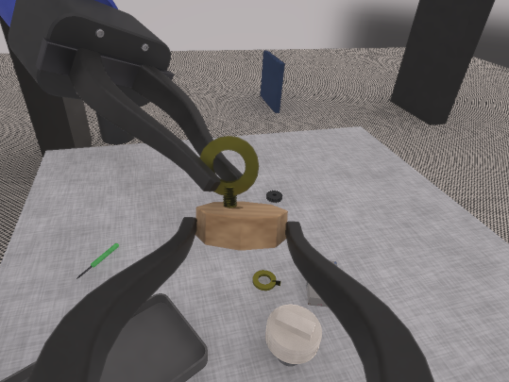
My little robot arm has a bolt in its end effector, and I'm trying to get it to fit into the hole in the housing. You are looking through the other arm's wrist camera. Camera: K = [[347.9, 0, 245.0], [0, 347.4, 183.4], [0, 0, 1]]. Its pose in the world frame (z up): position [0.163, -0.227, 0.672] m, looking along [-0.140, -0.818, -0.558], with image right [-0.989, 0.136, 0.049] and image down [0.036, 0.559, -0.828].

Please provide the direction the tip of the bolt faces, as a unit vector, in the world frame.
[-0.01, 0.39, -0.92]
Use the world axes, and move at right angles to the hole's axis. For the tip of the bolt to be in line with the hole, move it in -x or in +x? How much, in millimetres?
-x, 2.4 mm
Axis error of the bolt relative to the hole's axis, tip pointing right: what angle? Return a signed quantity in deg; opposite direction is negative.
4
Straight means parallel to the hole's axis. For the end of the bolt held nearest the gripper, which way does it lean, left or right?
left
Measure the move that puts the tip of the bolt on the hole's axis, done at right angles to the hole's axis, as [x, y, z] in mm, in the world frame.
[-2.4, 0.1, -0.1]
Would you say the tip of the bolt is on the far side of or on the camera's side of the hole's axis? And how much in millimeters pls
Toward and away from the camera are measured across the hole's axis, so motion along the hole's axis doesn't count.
Unclear from this view: somewhere between 9.0 mm to the camera's side and 5.0 mm to the far side. I'd look again from closer, or from another side.
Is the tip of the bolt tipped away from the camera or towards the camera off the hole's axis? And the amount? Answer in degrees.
away, 5 deg
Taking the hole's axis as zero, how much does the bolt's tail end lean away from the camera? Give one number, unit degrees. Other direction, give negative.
-5
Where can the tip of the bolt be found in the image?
(230, 206)
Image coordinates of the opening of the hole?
(234, 207)
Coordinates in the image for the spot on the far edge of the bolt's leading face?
(230, 204)
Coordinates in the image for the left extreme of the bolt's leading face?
(223, 206)
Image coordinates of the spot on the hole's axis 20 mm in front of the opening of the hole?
(235, 171)
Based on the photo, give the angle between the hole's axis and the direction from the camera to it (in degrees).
80 deg
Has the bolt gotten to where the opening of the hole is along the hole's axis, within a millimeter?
yes
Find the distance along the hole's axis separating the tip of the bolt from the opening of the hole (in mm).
0.5 mm
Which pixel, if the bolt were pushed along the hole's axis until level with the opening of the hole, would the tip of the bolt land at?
(230, 207)
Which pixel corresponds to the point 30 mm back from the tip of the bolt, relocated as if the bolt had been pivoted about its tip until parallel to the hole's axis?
(232, 151)
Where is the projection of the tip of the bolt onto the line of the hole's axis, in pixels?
(234, 206)
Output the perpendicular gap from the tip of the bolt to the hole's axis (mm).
2.4 mm
